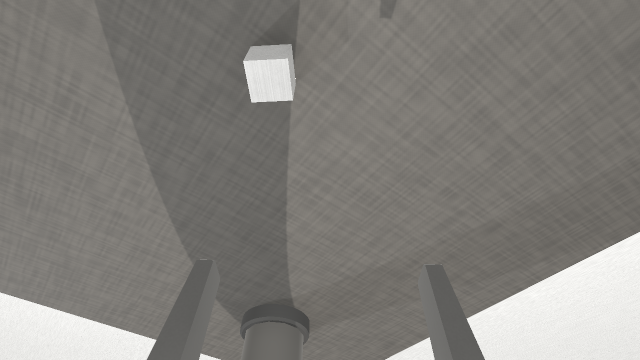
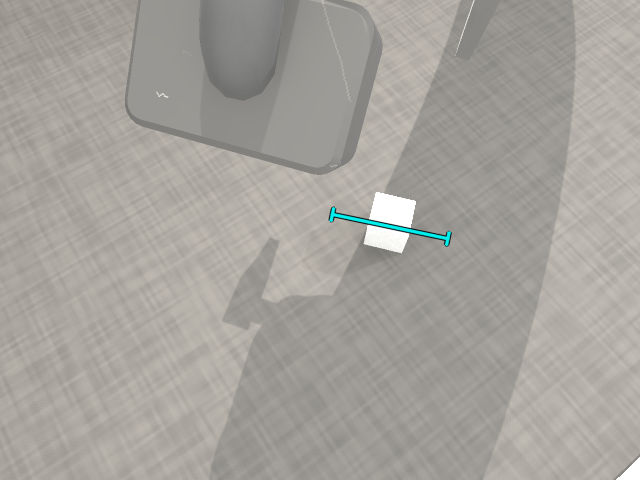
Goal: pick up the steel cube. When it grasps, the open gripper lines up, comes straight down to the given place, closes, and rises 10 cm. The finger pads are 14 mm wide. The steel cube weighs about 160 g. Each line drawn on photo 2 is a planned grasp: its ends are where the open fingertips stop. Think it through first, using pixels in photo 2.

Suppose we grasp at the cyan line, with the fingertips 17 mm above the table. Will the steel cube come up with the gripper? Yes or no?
Open fingertips: (332, 214) and (447, 238)
Way in: clear.
The fingers overlap it by 11 mm from their tips.
Width at the pads: 27 mm
Once gripped, the pads press on it head-on.
Weight: about 160 g
Center of mass: (389, 223), 4 mm horizontally from the middle of where it's gripped
The pads can hold that.
Answer: Yes
